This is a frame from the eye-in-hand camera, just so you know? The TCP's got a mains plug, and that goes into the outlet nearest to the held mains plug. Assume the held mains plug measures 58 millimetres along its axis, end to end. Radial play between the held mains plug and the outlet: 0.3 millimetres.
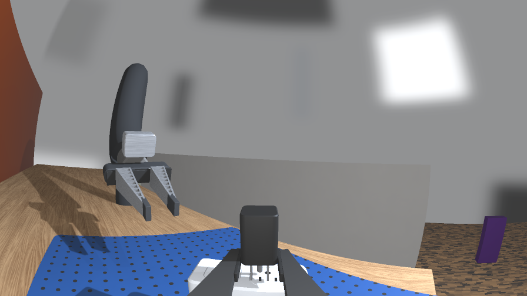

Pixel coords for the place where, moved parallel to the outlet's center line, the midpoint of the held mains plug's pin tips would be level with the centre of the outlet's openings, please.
(259, 277)

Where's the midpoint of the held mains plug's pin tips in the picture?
(259, 275)

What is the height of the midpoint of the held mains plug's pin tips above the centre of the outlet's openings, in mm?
2 mm

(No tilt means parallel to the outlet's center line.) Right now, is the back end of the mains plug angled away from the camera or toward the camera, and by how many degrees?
Toward the camera, 4.2 degrees

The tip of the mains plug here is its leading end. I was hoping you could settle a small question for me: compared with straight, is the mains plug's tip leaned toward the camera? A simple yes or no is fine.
No

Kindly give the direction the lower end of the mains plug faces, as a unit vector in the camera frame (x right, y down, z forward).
[0.00, 1.00, 0.00]

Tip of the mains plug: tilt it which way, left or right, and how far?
3.3° to the left

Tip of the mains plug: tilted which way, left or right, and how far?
3.3° to the right

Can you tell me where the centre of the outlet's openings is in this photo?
(267, 276)
